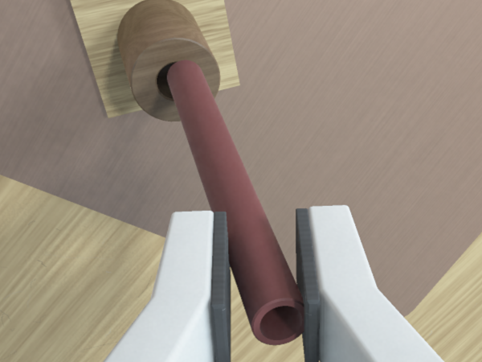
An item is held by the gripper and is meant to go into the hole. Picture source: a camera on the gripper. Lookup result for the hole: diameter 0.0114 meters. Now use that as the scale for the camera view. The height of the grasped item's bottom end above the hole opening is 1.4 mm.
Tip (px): (185, 77)
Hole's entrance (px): (176, 81)
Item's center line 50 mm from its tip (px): (215, 155)
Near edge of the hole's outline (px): (169, 64)
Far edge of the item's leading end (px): (191, 93)
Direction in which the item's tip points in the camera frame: [-0.27, -0.56, 0.78]
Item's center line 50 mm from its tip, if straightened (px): (222, 166)
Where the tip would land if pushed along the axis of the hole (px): (184, 75)
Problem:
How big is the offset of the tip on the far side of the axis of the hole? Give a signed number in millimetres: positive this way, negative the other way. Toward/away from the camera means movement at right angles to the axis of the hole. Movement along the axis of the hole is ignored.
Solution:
-0.9
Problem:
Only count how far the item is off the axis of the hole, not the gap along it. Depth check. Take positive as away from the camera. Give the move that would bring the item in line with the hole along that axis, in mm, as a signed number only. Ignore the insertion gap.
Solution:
+0.9
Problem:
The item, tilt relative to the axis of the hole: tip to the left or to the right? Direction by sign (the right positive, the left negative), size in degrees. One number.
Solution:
0.7
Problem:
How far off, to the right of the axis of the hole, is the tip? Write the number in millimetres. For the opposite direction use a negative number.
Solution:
2.8
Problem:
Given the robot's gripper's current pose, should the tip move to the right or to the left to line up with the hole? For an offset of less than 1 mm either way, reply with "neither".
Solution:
Left
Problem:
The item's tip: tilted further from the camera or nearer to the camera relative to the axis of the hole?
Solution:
Further
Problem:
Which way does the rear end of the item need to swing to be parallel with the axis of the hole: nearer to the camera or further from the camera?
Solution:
Further
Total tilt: 4.1°
